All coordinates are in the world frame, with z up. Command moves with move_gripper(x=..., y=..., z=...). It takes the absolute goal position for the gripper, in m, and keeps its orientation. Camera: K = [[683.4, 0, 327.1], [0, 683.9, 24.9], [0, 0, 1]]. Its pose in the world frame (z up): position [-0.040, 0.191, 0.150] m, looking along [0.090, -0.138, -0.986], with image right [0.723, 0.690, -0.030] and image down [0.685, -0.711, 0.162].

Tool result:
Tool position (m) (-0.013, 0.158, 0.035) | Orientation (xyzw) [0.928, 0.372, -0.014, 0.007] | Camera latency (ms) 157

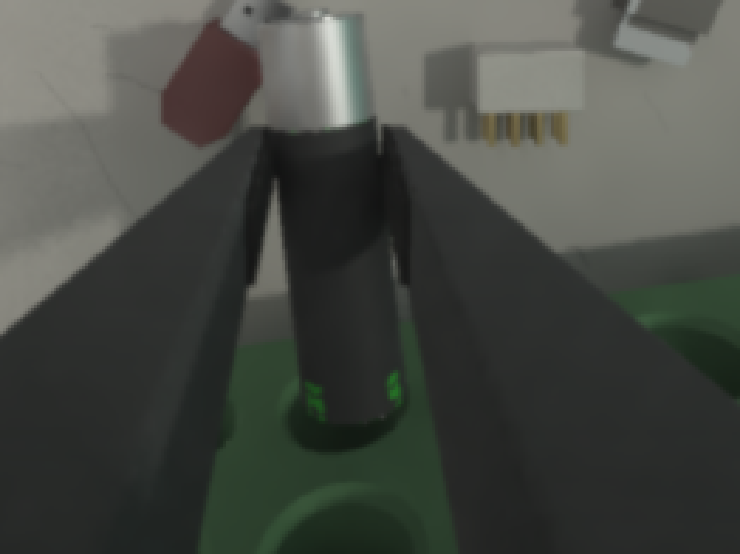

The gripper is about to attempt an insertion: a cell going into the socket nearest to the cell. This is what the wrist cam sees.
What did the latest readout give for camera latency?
157 ms
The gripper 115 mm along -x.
move_gripper(x=-0.128, y=0.158, z=0.035)
